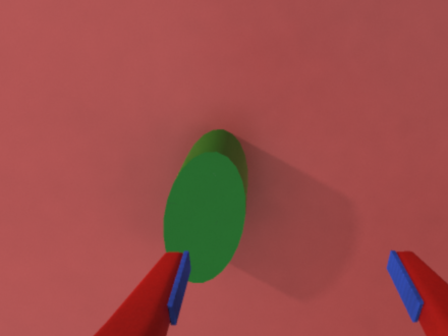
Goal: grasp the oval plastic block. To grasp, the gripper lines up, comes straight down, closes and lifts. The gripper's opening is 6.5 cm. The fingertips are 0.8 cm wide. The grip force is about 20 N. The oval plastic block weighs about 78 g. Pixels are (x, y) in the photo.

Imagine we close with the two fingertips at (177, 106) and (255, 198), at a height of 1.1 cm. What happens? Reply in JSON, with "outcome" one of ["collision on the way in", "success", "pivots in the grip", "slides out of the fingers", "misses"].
{"outcome": "slides out of the fingers"}
